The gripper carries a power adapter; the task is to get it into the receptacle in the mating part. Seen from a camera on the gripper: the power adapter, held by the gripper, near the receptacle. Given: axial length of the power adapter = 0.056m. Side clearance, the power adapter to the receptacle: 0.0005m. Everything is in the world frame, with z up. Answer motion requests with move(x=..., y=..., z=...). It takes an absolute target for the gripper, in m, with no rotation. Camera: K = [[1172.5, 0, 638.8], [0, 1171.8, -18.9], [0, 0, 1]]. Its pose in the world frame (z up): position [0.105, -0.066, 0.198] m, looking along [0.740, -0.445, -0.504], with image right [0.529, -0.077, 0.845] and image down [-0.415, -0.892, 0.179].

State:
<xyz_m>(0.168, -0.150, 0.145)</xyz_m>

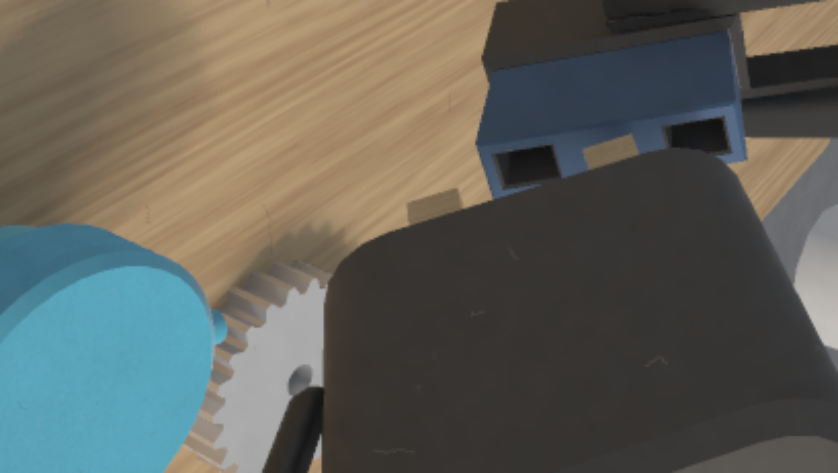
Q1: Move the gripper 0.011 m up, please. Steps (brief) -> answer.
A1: Now at (0.168, -0.150, 0.145)
Move by (0.000, 0.000, 0.011)
x: 0.168 + 0.000 = 0.168
y: -0.150 + 0.000 = -0.150
z: 0.145 + 0.011 = 0.156
Answer: move(x=0.168, y=-0.150, z=0.156)
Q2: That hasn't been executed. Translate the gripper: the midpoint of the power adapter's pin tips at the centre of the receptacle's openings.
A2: move(x=0.178, y=-0.151, z=0.151)
